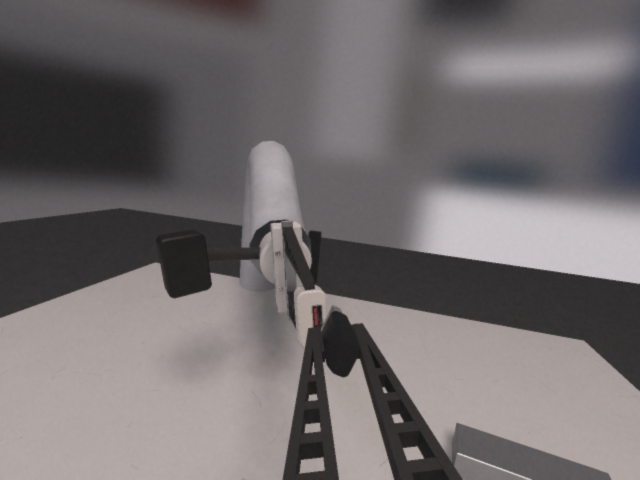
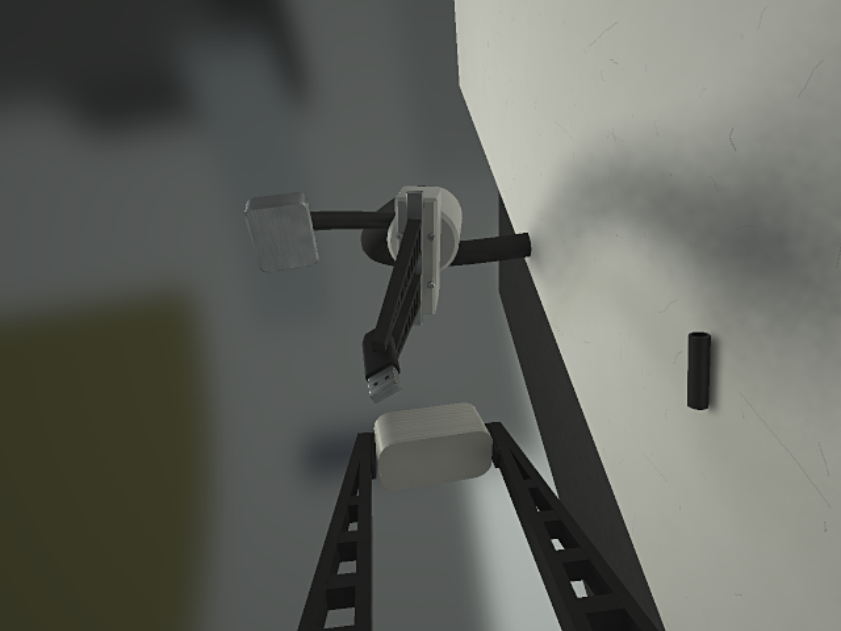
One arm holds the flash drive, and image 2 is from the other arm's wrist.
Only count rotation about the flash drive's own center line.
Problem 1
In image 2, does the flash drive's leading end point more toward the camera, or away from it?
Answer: toward
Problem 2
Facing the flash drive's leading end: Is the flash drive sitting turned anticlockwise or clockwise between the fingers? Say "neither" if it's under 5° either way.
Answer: anticlockwise
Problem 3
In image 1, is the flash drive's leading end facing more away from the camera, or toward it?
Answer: away
